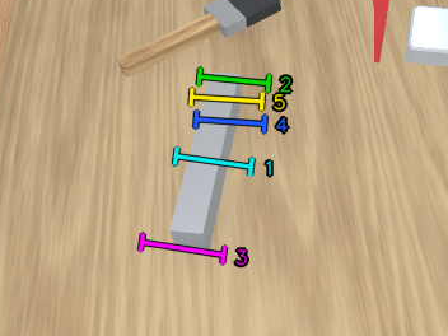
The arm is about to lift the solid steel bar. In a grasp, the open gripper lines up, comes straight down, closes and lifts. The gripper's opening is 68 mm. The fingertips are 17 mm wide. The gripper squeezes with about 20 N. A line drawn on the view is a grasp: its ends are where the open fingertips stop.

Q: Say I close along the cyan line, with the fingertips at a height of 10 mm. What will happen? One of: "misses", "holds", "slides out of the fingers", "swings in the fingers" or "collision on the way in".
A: holds
